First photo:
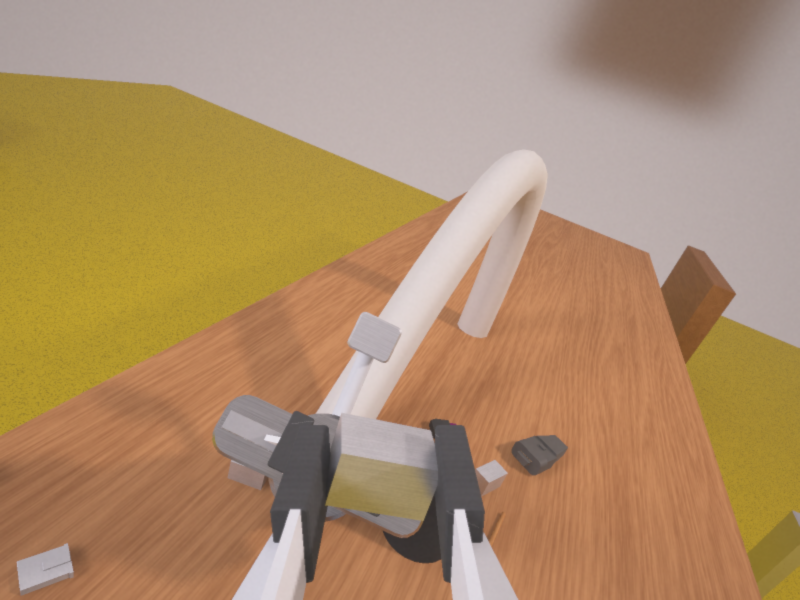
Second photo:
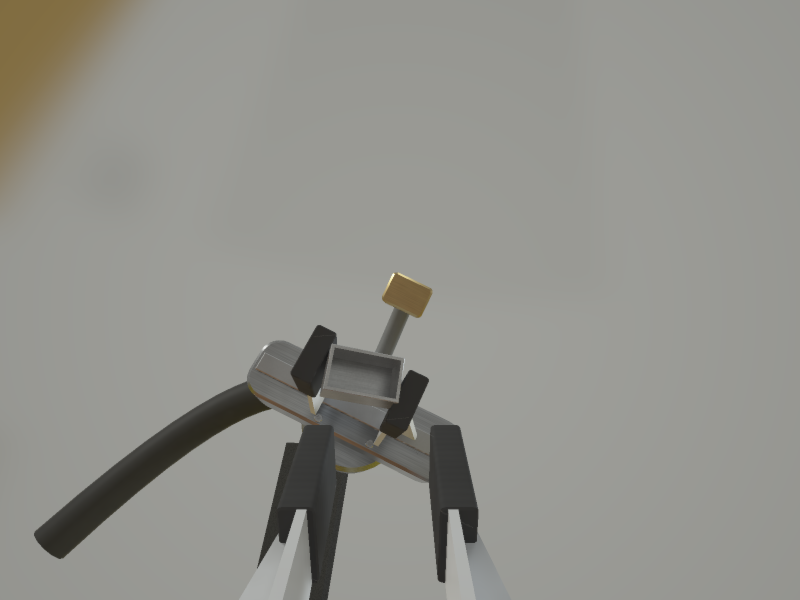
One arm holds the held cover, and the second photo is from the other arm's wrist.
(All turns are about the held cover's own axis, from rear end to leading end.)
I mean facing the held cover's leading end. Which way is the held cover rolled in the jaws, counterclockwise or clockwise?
Counterclockwise
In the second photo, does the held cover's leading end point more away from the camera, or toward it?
Toward
